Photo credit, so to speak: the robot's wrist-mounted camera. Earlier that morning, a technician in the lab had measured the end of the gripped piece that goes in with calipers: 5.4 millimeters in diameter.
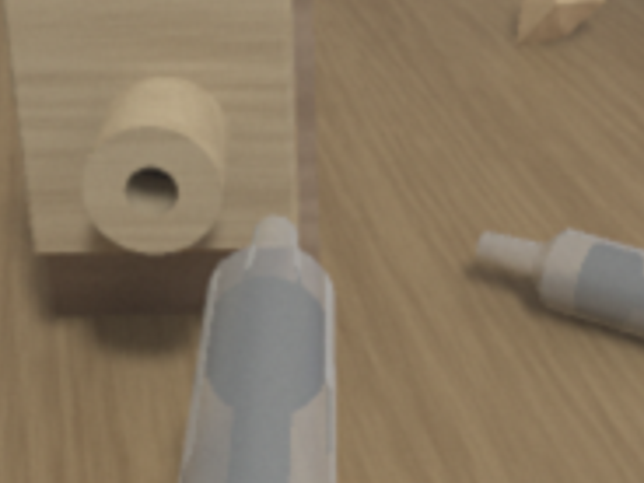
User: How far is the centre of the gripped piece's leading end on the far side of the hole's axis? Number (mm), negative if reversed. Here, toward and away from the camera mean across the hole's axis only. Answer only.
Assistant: -3
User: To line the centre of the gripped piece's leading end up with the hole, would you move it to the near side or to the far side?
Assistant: far side
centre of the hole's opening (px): [151, 191]
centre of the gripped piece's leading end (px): [275, 235]
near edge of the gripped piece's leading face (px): [279, 216]
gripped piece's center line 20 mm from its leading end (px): [267, 346]
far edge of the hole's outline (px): [148, 215]
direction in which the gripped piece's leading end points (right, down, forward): [-0.02, -0.47, 0.88]
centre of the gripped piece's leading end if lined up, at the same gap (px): [138, 244]
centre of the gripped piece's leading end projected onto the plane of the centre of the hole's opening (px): [278, 183]
